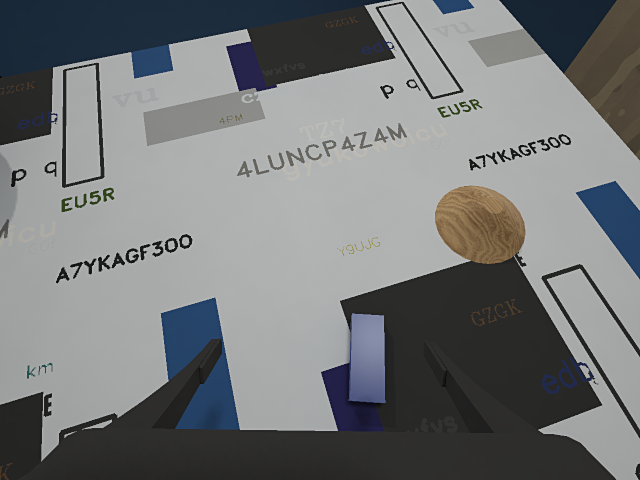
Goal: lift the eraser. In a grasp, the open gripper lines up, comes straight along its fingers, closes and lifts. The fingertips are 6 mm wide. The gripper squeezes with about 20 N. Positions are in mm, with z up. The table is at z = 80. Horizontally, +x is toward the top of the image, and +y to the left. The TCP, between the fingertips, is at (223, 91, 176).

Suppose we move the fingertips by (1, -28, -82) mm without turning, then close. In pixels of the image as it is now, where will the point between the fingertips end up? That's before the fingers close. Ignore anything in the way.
(371, 367)

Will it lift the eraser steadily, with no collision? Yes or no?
No
